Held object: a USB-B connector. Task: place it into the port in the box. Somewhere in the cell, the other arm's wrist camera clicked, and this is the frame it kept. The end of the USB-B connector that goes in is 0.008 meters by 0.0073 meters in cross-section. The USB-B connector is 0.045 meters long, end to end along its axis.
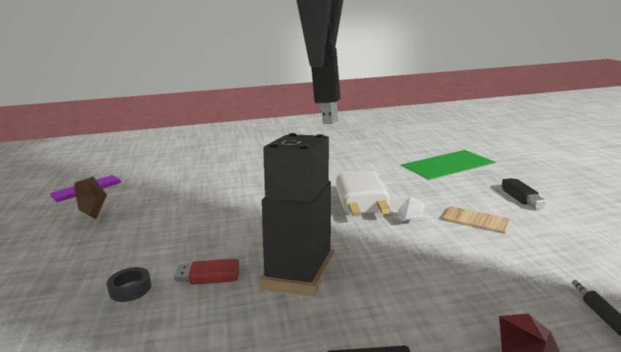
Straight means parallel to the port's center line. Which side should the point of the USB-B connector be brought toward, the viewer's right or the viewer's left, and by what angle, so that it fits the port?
The viewer's left, 5°

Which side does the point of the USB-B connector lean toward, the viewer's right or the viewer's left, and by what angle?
The viewer's right, 5°

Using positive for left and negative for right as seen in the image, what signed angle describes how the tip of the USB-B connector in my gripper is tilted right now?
-5°

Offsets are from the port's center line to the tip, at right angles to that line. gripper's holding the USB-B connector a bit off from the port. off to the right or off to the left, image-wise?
to the right

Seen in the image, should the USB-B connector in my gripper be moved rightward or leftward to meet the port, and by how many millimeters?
Leftward, 22.6 mm

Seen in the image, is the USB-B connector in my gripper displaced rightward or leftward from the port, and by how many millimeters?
Rightward, 22.6 mm
